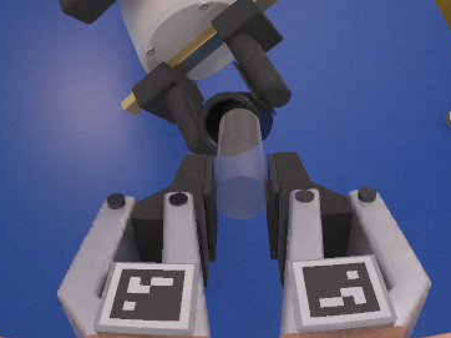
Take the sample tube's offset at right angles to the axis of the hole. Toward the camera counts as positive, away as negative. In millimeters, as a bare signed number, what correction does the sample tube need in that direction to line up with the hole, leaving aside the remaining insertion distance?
-6.1
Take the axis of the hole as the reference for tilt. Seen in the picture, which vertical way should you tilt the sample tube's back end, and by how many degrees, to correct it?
Up, 24.9°
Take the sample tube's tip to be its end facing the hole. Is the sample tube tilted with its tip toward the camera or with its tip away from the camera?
It's tilted 8.3° with its tip away from the camera.
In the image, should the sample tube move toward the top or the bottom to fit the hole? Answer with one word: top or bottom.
top
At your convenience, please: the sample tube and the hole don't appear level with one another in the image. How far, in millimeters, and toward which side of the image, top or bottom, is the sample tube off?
Toward the bottom, 1.8 mm
